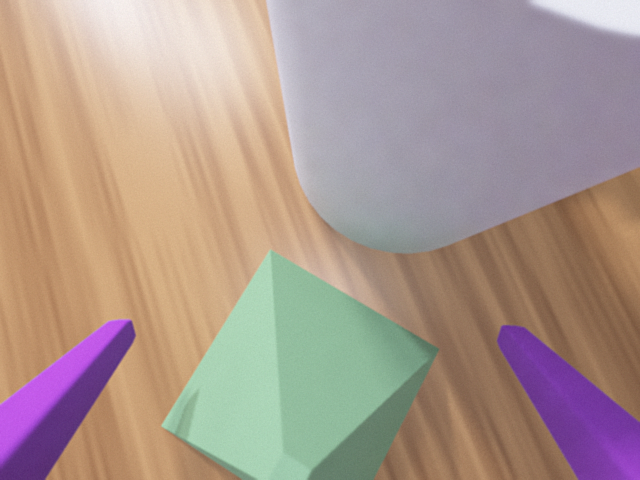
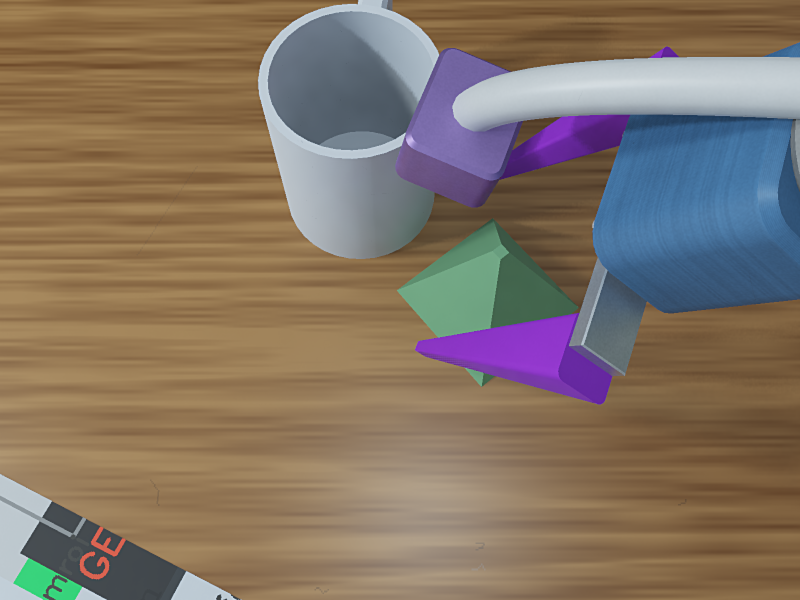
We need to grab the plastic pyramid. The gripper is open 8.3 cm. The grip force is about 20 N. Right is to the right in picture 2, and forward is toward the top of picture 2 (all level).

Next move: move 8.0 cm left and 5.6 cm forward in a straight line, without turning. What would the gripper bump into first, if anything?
The mug
